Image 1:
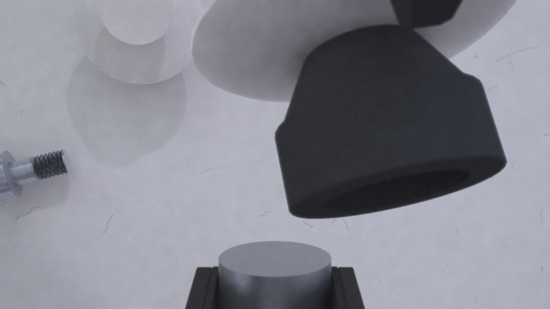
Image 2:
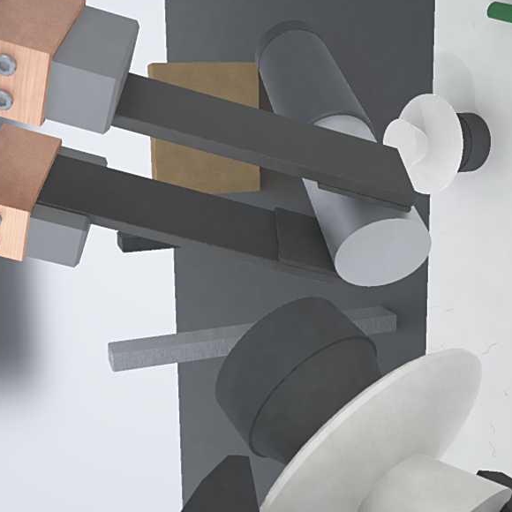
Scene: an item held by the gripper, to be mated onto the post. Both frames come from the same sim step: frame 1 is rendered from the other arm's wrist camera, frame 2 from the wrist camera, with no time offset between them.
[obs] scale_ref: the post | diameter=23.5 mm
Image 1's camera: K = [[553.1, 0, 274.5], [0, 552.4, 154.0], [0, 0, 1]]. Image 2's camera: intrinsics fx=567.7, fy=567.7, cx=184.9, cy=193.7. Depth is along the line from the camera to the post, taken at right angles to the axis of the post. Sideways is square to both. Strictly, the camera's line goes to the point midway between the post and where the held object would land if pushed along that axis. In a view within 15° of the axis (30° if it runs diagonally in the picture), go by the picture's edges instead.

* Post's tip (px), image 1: x=275, y=257
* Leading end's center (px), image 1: x=395, y=192
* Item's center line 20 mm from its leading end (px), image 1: x=366, y=80
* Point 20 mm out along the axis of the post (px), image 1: x=275, y=162
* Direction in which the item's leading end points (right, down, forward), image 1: [0.18, 0.94, -0.28]
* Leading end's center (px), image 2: x=278, y=356
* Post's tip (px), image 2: x=382, y=254
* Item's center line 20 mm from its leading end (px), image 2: x=338, y=424
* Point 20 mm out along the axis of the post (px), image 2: x=413, y=320
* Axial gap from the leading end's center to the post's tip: 18.6 mm
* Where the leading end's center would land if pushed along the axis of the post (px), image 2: x=264, y=293
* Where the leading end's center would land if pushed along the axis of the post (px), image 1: x=392, y=302

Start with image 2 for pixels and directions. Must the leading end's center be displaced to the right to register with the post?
Yes

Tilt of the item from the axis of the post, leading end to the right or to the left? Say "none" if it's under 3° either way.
Left

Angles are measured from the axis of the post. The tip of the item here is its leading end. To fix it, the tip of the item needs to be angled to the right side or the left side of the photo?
It needs to be angled to the right side.

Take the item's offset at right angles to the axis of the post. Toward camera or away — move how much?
1.4 mm toward the camera.

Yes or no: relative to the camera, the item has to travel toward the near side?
Yes
